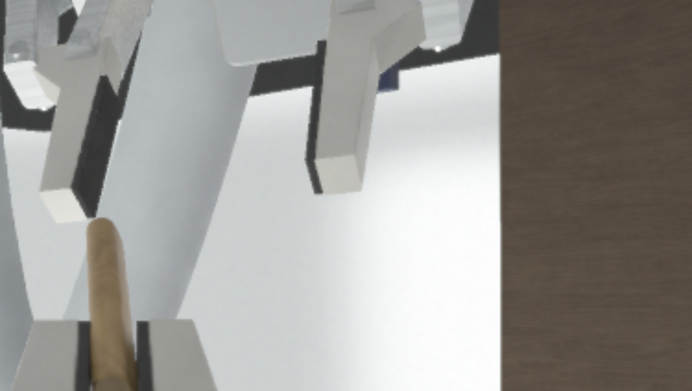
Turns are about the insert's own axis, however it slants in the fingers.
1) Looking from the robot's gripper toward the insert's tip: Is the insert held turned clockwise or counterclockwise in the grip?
counterclockwise
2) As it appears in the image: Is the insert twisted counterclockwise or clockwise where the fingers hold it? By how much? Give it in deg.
23.1° counterclockwise
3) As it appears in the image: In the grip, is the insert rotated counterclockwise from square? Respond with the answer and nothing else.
yes
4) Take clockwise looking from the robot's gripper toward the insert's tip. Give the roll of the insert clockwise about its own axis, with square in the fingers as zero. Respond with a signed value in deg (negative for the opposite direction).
-23.1
